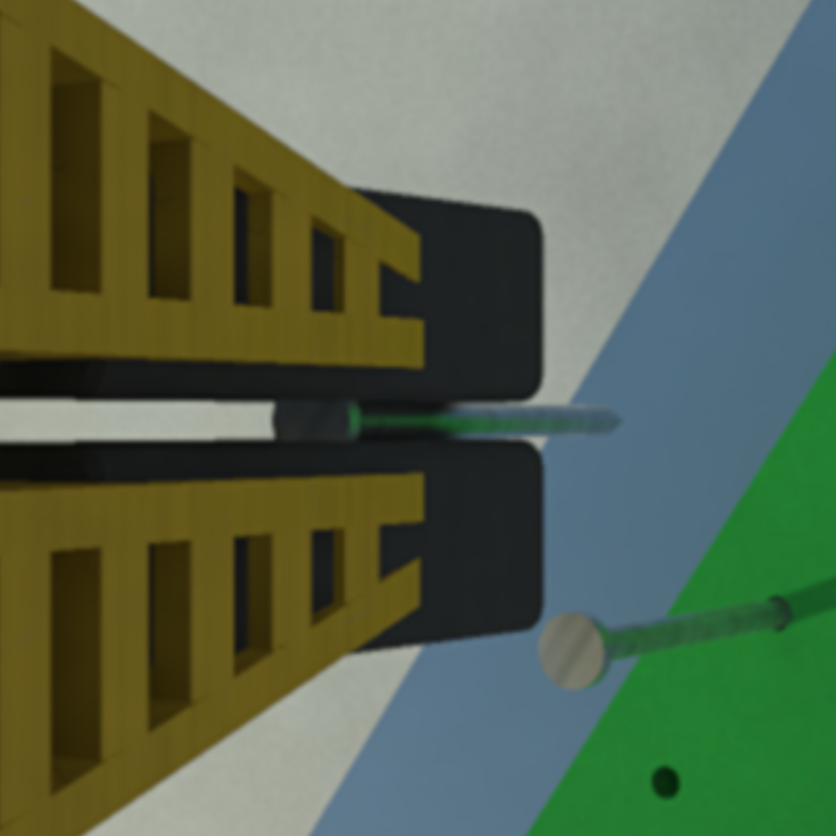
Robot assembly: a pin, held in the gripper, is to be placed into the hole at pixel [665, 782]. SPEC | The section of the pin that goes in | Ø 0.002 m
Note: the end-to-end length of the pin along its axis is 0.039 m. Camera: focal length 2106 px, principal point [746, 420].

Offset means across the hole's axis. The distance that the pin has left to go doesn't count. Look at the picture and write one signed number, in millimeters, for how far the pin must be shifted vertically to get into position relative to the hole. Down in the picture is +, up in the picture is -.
+24.6 mm
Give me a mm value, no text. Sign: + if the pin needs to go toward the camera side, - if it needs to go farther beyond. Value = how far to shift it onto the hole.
-5.2
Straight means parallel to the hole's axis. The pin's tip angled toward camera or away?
away
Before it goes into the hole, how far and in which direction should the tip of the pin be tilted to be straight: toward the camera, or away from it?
8.3° toward the camera
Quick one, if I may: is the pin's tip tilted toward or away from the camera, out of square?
Away
